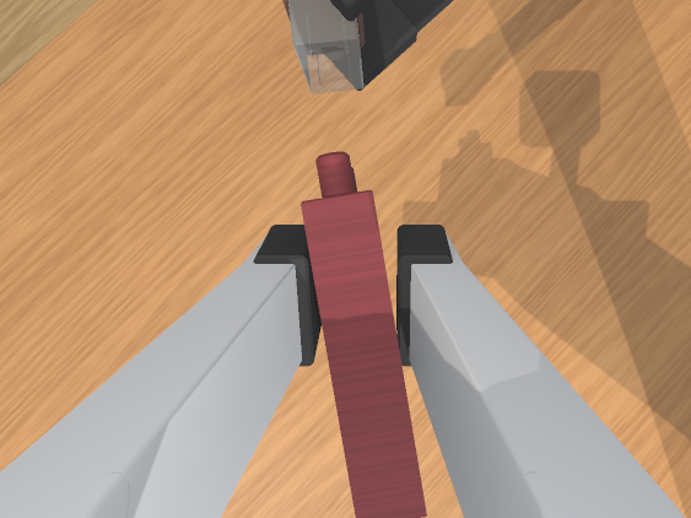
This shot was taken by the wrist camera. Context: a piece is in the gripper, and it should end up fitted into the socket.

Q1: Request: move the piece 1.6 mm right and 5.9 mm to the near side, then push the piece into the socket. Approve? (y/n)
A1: No. That move goes the wrong way. Tilt the piece's tail end 3° left and 2° to the near side, pivoting on its tip. Shift the piece 1.6 mm right and 5.9 mm to the far side. Then slide it straight in.

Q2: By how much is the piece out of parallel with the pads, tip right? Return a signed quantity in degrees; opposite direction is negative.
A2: -10

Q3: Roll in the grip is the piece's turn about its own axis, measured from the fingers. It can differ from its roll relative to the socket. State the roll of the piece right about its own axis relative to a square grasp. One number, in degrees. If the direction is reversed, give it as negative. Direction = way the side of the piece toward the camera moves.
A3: 0
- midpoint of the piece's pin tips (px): [335, 162]
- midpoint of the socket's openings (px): [332, 69]
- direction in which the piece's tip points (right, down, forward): [-0.17, -0.98, -0.06]
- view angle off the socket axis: 70°
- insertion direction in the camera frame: [-0.11, -0.99, -0.02]
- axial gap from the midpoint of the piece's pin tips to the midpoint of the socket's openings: 22.1 mm
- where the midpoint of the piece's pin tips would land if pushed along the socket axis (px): [324, 60]
